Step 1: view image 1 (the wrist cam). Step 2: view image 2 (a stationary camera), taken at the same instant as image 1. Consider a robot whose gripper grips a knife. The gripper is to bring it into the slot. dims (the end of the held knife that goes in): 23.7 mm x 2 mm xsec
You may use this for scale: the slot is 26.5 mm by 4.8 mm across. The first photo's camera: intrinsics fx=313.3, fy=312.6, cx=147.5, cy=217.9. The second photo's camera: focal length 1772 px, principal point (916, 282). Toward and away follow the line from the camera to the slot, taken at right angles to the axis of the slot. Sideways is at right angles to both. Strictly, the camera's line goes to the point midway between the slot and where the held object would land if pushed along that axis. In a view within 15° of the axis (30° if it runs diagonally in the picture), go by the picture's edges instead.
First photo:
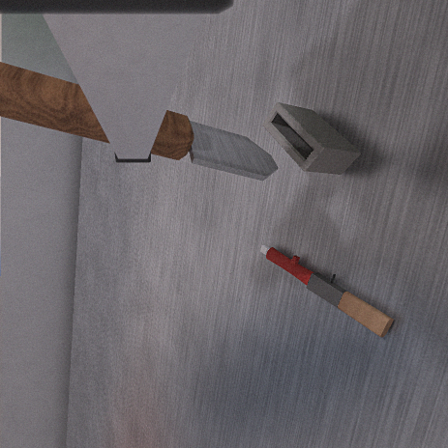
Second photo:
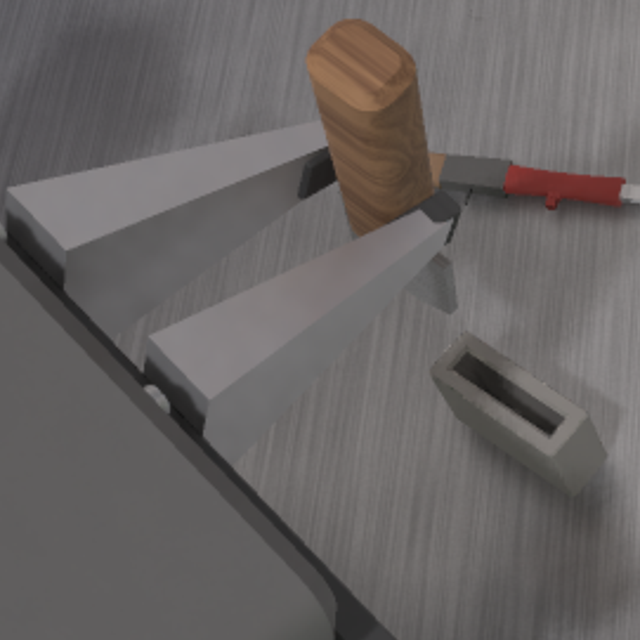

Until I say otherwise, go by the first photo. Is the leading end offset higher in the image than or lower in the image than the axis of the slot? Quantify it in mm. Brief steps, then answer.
Leading end at (273, 162), slot at (289, 134)
Gap along the axis ≈ 22.2 mm
Pushed straight in, it lands at (316, 167)
Its miss has a component of 28.5 px toward the bottom of the picture
Scale that way ≈ 2.61 px/mm
Offset = 28.5 / 2.61 = 10.9 mm
Answer: lower, 10.9 mm
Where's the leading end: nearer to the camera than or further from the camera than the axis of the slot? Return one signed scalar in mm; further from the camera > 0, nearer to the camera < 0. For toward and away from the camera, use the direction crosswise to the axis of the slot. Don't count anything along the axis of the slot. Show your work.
The first photo: leading end at (273, 162), slot at (289, 134)
The second photo: leading end at (408, 288), slot at (507, 391)
Let g be the gap along the axis, d the offset away from the first photo's camera, and s the offset downward in the first photo
s ≈ 10.9 mm
In the first photo it looks 2.3 mm out along the axis: 0.68 g + 0.74 d - 0.04 s = 2.3
In the second photo it looks 26.8 mm out along the axis: 0.47 g - 0.51 d + 0.72 s = 26.8
Solving: g = 22.2 mm, d = -16.7 mm
Answer: -16.7
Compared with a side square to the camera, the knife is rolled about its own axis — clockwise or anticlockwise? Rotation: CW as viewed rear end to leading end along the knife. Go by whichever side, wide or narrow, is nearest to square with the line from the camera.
clockwise
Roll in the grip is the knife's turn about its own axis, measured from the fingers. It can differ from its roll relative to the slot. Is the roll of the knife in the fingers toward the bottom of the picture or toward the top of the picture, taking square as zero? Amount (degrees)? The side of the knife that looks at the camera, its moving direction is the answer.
up, 9°
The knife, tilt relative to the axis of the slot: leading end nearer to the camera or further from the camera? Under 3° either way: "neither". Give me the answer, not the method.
nearer
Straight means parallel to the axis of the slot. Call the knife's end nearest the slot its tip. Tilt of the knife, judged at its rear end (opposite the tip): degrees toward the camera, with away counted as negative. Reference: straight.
-13°
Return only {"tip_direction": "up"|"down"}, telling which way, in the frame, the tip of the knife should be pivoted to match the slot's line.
{"tip_direction": "up"}
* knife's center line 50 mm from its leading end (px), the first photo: (137, 126)
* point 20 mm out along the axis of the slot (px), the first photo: (253, 128)
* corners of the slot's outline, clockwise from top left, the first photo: (276, 112), (312, 149), (304, 159), (269, 122)
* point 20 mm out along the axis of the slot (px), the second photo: (483, 348)
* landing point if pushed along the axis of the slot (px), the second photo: (438, 338)
